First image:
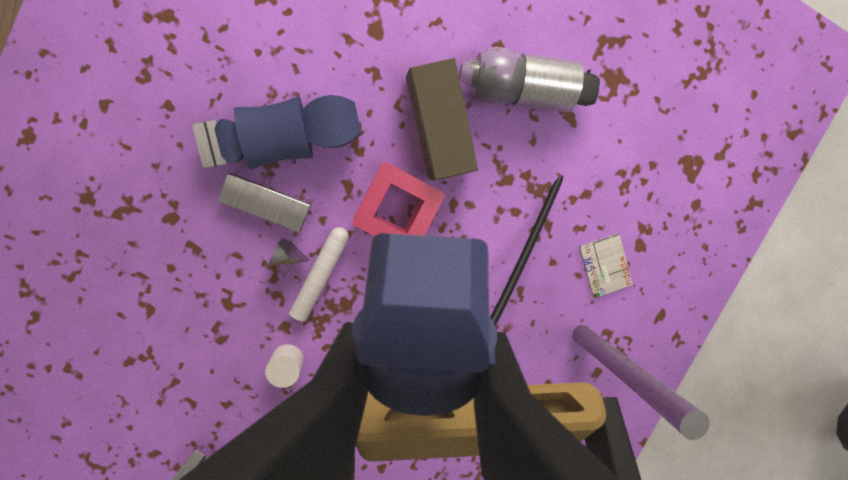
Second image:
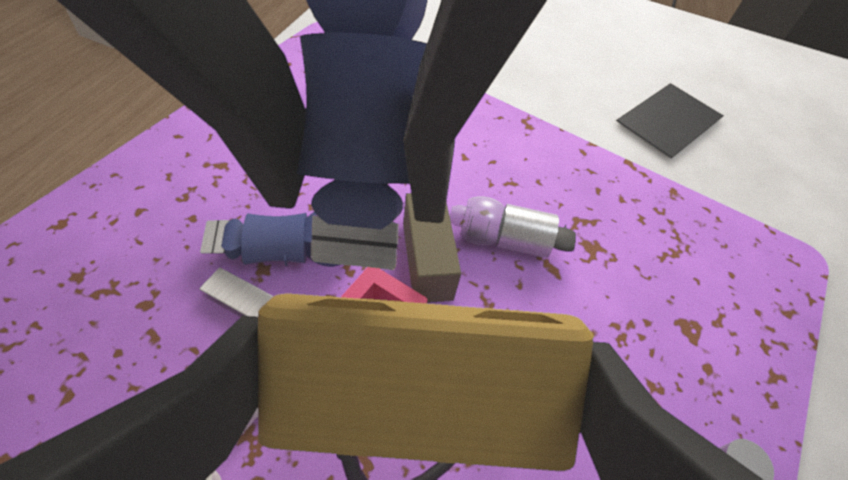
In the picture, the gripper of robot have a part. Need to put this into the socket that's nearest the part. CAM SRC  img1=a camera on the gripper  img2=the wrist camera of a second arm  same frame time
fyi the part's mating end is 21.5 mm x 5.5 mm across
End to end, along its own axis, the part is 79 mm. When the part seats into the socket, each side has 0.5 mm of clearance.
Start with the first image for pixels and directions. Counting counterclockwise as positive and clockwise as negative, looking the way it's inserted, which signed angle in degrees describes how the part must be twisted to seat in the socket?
6°
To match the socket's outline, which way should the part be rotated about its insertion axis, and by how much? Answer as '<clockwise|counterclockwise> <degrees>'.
counterclockwise 6
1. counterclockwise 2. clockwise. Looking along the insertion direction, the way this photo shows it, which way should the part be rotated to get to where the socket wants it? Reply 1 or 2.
1
